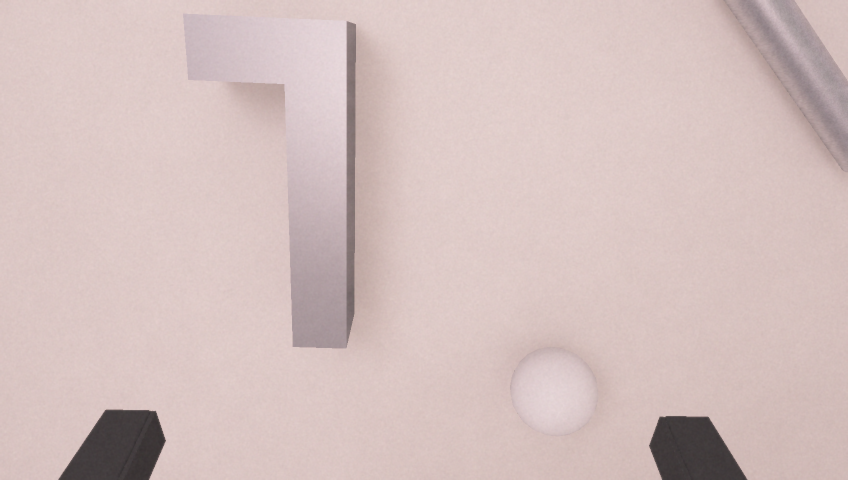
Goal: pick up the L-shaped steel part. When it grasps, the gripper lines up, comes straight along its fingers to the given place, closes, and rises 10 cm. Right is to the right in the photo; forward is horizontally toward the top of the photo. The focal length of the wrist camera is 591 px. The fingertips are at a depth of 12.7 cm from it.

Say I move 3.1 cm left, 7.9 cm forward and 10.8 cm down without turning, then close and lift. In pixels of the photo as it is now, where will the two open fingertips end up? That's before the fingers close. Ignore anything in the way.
(168, 39) and (474, 46)

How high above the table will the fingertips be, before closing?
1.7 cm

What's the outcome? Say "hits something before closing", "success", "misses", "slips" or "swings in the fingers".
swings in the fingers

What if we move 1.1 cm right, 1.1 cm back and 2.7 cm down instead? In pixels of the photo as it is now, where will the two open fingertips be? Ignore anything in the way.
(249, 399) and (649, 404)

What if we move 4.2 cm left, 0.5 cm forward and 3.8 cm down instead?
(60, 324) and (451, 329)

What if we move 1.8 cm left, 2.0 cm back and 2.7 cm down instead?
(145, 427) and (540, 432)

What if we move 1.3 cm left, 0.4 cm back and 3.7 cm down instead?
(170, 355) and (553, 360)

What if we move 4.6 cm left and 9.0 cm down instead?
(135, 272) and (431, 277)
